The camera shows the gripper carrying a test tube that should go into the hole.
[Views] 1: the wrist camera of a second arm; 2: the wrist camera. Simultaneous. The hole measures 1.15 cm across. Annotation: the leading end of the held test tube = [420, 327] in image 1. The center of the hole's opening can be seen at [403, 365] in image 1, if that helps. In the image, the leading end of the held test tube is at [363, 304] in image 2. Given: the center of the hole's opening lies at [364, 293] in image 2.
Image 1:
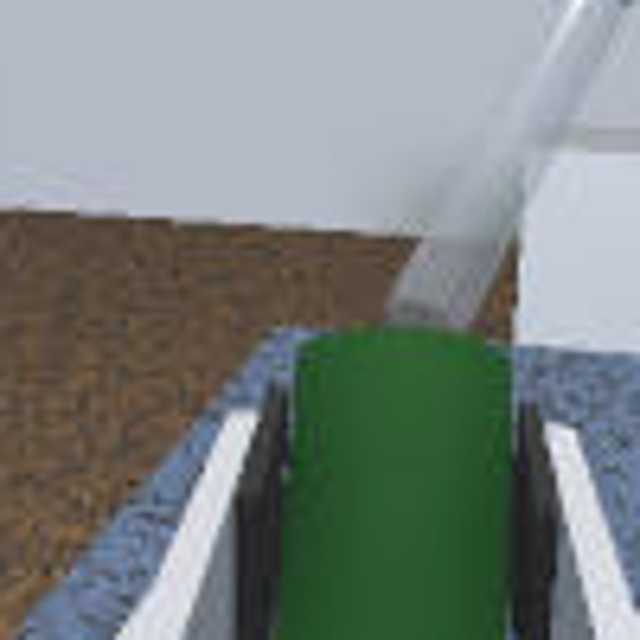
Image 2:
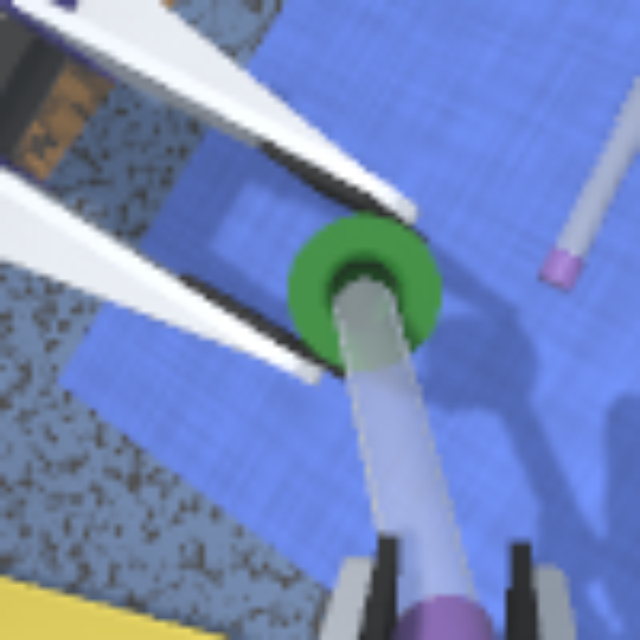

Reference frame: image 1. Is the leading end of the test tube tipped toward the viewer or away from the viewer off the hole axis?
Toward

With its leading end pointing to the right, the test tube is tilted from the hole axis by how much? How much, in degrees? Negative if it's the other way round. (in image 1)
-20
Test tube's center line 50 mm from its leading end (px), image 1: [553, 75]
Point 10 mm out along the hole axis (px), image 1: [407, 285]
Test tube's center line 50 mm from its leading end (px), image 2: [404, 477]
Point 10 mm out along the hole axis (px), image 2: [365, 291]
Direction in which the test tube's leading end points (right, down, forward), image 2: [-0.15, -0.53, 0.84]
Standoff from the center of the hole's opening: 5.1 mm
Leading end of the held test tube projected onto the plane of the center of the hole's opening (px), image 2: [363, 305]
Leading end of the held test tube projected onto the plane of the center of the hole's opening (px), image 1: [418, 368]
